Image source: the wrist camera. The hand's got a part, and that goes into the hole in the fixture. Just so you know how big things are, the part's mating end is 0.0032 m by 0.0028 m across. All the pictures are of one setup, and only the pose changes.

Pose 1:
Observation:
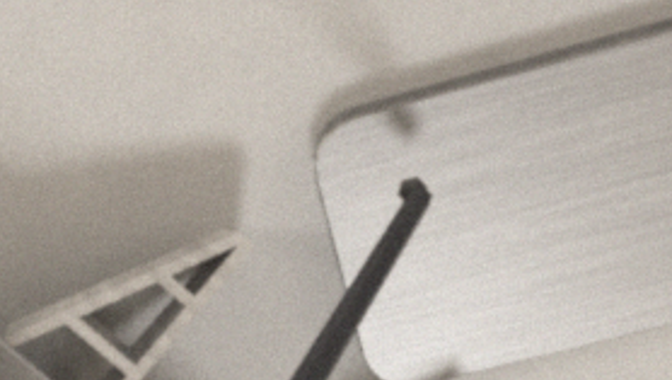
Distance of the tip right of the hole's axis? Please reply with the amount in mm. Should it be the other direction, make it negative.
0.8

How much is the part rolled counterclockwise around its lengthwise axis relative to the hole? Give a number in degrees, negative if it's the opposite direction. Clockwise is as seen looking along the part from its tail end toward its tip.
2

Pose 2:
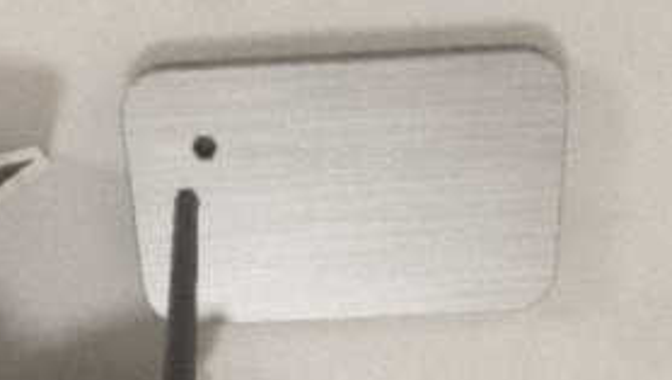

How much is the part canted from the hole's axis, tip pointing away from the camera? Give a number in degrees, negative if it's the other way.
-3

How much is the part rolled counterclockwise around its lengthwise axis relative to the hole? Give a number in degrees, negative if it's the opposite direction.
0

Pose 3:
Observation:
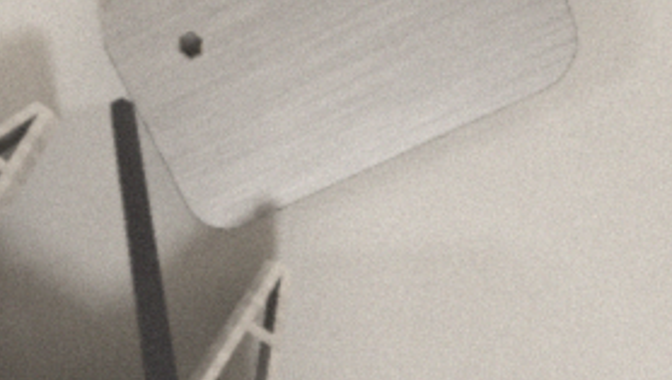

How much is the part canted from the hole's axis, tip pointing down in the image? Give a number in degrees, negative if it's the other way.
-17

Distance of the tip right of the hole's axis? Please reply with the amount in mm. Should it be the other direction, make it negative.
-4.7

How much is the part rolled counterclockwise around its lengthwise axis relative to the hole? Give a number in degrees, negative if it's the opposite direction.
-3

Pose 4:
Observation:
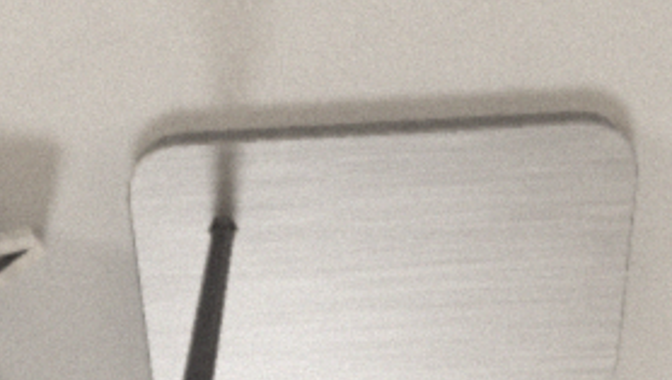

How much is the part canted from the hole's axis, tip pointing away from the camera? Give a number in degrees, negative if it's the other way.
0

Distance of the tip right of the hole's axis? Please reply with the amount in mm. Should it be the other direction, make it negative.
0.0

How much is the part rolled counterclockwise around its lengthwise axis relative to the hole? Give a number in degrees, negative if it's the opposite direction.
0

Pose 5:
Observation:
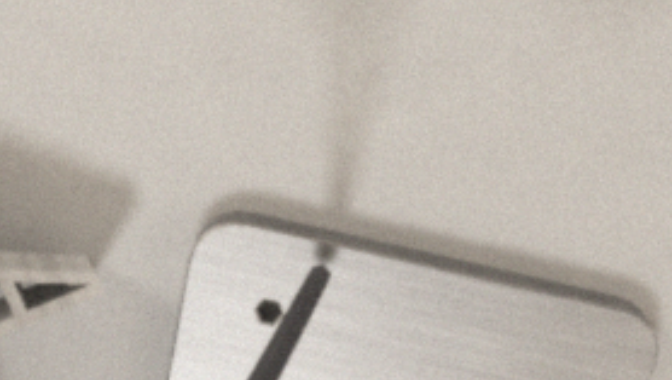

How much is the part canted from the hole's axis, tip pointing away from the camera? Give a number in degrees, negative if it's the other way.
3

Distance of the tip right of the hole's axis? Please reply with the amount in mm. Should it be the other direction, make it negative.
6.2

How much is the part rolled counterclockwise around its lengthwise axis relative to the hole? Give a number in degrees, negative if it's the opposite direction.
23
